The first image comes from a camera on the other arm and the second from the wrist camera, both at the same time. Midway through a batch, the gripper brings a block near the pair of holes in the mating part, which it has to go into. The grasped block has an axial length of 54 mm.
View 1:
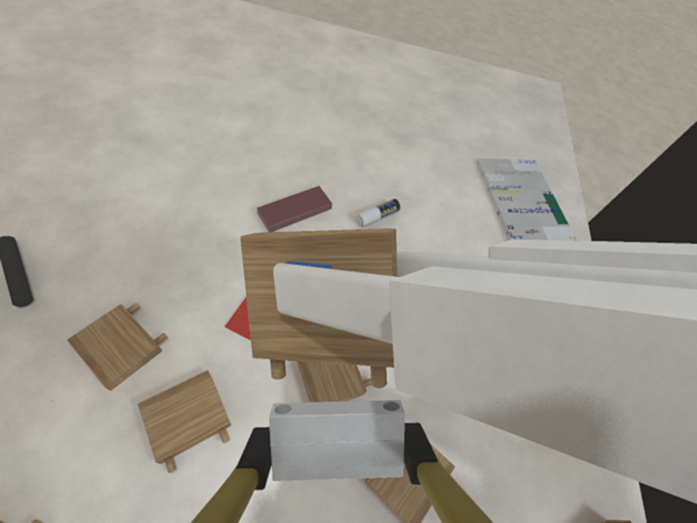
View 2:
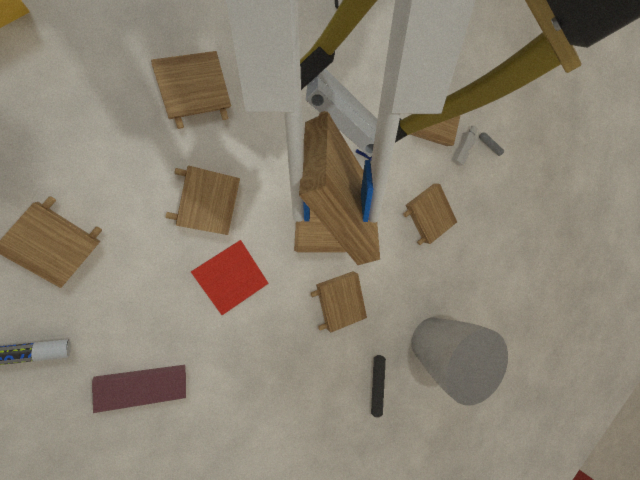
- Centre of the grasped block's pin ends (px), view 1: x=327, y=380
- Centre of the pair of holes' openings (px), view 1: x=337, y=407
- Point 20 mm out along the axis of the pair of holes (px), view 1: x=336, y=354
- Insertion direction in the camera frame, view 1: [0.01, 0.98, 0.20]
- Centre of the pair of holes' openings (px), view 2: x=345, y=125
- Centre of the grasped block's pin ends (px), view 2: x=342, y=145
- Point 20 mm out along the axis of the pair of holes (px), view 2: x=345, y=150
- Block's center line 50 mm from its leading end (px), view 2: x=343, y=224
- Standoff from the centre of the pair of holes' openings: 7.5 mm
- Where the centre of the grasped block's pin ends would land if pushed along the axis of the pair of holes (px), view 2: x=342, y=136
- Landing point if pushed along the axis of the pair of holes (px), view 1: x=327, y=399
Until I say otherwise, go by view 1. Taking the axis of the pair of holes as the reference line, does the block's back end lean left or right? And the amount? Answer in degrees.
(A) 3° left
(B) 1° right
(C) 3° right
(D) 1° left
A
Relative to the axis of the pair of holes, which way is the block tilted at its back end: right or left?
Left
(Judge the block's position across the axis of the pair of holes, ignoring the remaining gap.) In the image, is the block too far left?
Yes
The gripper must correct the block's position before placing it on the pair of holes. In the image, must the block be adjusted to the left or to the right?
To the right
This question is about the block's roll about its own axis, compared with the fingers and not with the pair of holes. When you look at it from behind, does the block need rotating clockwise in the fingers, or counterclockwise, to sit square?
clockwise
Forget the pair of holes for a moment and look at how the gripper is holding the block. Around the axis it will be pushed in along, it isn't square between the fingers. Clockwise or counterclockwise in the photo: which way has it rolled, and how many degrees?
counterclockwise, 29 degrees
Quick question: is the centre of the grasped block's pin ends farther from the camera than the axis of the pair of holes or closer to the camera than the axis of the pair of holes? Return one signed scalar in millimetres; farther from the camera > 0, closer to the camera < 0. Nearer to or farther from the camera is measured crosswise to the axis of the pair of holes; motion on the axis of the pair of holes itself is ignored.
5.2
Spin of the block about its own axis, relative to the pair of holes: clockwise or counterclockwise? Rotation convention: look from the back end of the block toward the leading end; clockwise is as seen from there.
Clockwise
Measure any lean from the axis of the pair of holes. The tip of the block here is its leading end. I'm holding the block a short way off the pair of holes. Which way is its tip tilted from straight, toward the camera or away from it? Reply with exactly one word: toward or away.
toward
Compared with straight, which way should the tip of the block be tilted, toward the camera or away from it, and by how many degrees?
Away from the camera, 2°
